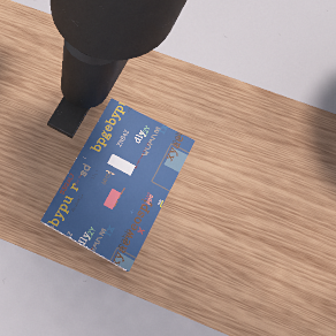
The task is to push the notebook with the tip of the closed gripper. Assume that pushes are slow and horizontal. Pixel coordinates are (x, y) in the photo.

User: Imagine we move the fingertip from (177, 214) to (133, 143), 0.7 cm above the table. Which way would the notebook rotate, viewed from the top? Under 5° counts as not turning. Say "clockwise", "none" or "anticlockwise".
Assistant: anticlockwise

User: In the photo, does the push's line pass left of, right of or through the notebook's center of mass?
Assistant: Right of it

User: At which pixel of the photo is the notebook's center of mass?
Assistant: (118, 181)
